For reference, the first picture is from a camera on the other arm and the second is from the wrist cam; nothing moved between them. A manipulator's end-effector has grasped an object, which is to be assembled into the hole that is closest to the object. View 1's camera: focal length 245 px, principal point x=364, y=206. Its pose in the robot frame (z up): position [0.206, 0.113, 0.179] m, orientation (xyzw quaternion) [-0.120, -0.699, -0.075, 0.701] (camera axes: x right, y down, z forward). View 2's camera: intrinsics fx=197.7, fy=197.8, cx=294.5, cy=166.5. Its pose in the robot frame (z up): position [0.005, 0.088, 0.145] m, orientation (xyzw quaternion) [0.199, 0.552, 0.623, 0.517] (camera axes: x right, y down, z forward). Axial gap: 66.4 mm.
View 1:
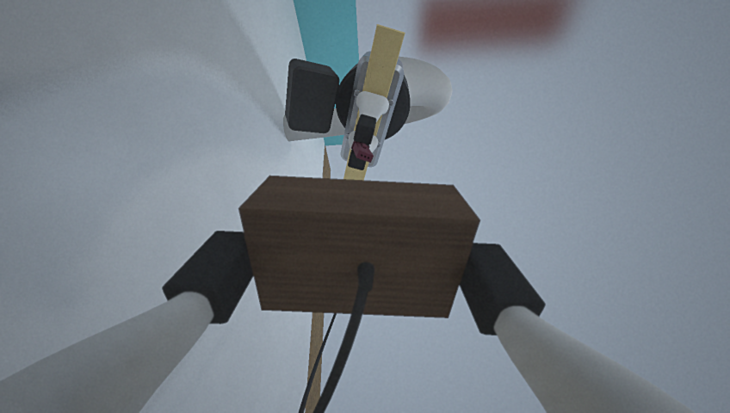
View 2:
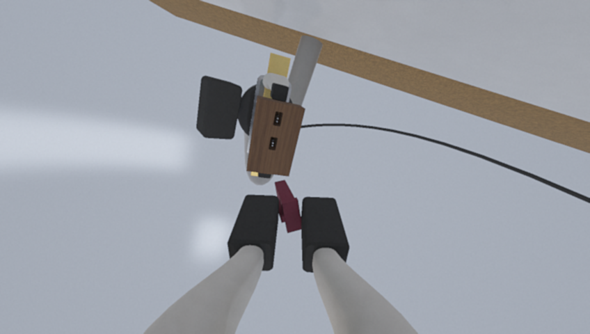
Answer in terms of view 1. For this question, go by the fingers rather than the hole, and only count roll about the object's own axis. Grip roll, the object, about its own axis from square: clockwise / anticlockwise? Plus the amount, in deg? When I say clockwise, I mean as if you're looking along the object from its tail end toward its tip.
Anticlockwise, 11°
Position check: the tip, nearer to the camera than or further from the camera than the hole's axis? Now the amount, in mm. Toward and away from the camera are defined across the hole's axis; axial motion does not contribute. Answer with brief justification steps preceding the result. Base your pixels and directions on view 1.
View 1: tip at x=365, y=156, hole at x=366, y=225
View 2: tip at x=281, y=190, hole at x=273, y=143
Let g be the gap along the axis, d the offset away from view 1's camera, and s the offset to the right in view 1
s ≈ -1.0 mm
In view 1 it looks 37.9 mm out along the axis: 0.55 g - 0.84 d - 0.01 s = 37.9
In view 2 it looks -1.3 mm across the axis (right is positive): 0.9 d - 0.44 s = -1.3
Solving: g = 65.9 mm, d = -1.9 mm
Final answer: Nearer, 1.9 mm
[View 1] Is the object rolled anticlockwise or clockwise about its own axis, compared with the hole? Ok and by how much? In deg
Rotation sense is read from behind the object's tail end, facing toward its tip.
Anticlockwise, 20°
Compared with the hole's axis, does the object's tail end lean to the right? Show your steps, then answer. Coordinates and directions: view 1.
Tip at x=365, y=156
20 mm back along its center line: x=360, y=147
If it were straight, that would be at x=365, y=146
The difference has a component of 5.0 px to the left
At about 1.61 px/mm, that's 5.0 / 1.61 = 3.1 mm
Its tail end leans asin(3.1 / 20) = 9° that way, so its tip points to the right
Final answer: No
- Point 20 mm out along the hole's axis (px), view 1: x=366, y=197
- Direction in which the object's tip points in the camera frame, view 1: [0.15, 0.46, -0.87]
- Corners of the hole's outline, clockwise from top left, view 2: x=270, y=136, x=278, y=137, x=275, y=150, x=268, y=149
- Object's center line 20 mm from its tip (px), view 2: x=291, y=215
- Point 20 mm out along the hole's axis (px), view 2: x=275, y=153
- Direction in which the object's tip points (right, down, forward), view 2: [-0.23, -0.27, 0.93]
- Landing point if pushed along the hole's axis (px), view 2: x=270, y=141
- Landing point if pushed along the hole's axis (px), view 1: x=363, y=220
